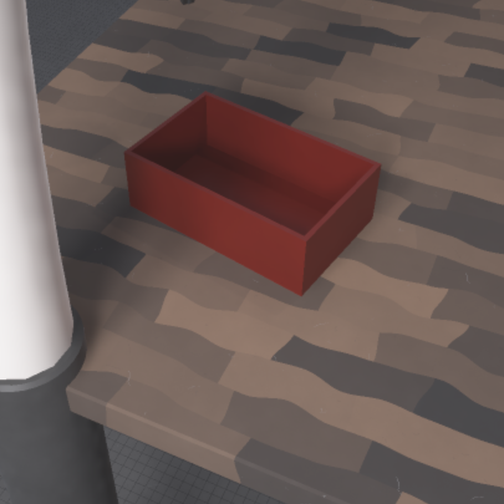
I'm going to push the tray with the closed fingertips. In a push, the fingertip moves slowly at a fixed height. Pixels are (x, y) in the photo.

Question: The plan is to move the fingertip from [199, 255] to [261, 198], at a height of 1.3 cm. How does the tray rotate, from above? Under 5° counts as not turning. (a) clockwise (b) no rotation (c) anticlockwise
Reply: c
